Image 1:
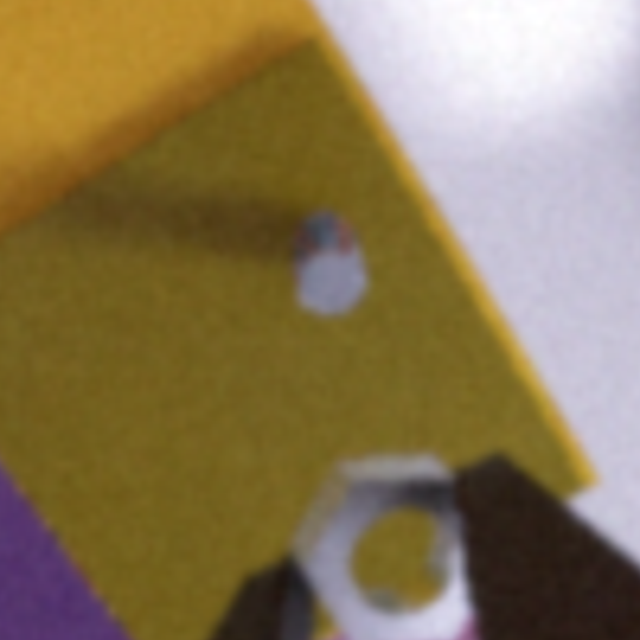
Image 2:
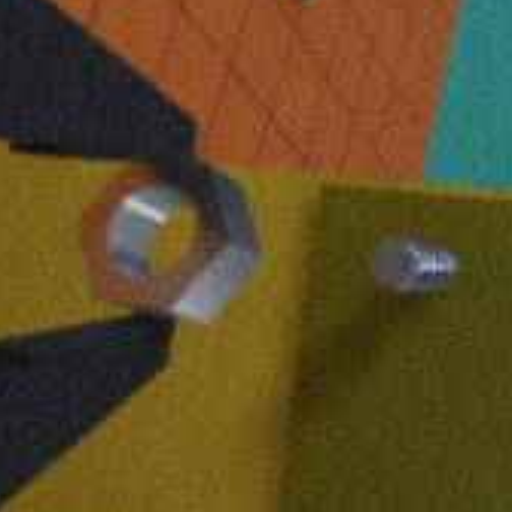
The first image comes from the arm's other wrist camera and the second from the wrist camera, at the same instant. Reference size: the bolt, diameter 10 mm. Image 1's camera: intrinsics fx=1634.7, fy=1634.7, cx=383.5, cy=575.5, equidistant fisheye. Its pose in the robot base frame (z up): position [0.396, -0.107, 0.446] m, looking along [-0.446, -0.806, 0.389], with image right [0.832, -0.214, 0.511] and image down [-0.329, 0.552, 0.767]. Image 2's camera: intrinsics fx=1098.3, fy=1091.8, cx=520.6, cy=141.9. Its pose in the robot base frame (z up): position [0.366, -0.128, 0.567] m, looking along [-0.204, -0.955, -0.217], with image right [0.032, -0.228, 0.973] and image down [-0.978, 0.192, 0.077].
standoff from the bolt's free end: 84.7 mm
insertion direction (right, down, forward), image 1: [-0.07, -0.41, 0.91]
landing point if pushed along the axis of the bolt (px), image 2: x=414, y=270
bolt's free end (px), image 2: x=393, y=263
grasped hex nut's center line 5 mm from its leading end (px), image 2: x=168, y=238
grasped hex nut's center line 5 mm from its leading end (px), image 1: x=395, y=552
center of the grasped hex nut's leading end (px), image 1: x=383, y=538
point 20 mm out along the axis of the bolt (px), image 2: x=356, y=259
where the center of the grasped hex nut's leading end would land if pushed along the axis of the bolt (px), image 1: x=341, y=309

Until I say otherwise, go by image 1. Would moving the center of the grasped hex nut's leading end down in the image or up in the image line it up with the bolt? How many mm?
up, 4.1 mm

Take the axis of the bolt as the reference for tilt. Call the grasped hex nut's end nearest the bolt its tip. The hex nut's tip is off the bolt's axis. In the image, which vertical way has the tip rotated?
Down

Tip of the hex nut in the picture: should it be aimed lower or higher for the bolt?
higher

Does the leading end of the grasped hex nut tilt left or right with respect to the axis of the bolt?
left

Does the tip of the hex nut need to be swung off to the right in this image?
Yes.
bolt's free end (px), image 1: x=330, y=282
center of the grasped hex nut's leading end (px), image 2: x=190, y=249

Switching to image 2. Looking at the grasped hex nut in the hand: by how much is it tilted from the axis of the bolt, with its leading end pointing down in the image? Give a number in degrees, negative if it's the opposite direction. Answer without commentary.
+10.7

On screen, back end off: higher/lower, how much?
Higher, 10.7°
